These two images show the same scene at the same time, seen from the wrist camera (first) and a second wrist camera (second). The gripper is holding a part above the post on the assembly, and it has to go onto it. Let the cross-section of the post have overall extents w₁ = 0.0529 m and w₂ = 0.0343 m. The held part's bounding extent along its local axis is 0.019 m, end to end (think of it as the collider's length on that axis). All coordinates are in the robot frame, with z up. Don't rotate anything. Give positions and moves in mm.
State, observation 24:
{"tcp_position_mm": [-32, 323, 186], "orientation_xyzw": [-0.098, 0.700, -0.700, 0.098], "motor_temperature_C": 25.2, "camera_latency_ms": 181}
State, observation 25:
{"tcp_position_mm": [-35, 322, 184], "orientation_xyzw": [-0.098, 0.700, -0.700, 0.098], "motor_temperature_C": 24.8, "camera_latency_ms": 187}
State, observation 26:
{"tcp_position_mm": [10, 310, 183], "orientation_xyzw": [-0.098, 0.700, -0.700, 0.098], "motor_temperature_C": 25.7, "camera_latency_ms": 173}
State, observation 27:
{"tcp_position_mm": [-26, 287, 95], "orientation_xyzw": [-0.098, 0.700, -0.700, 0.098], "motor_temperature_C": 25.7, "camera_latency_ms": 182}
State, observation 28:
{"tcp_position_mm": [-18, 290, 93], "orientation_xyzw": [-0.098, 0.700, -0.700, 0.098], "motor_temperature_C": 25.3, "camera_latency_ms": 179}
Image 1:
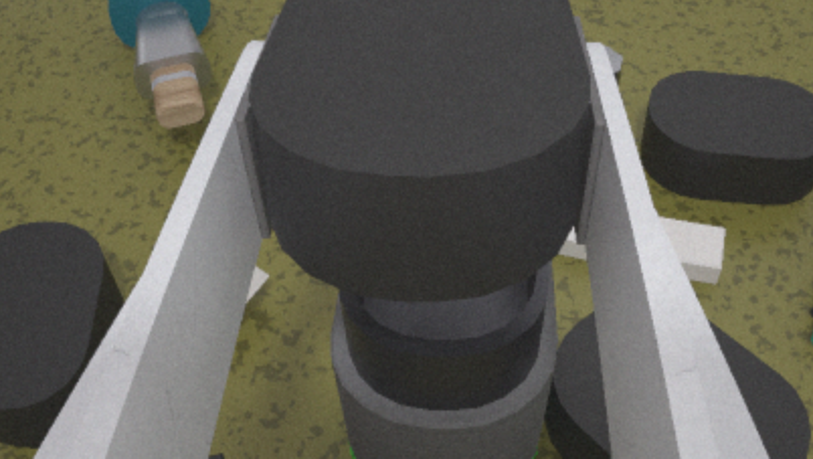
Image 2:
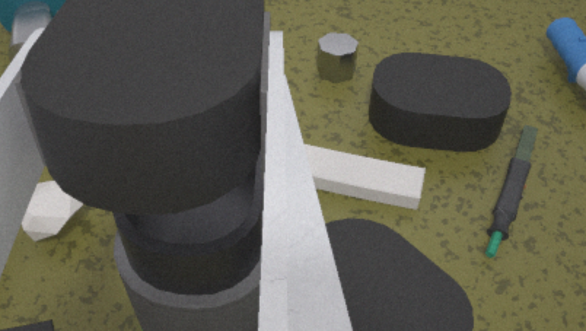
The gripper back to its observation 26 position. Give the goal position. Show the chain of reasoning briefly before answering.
Now at [-18, 290, 93]
Move by [28, 20, 90]
x: -18 + 28 = 10
y: 290 + 20 = 310
z: 93 + 90 = 183
Final answer: [10, 310, 183]
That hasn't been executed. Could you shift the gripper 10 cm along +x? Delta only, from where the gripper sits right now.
[100, 0, 0]
